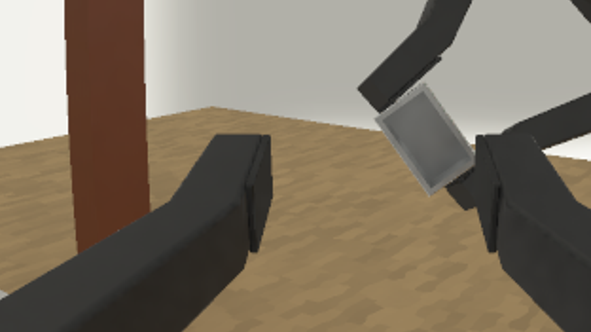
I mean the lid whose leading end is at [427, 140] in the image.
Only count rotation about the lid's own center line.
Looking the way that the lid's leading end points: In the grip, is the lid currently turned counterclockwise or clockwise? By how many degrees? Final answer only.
5.7° counterclockwise
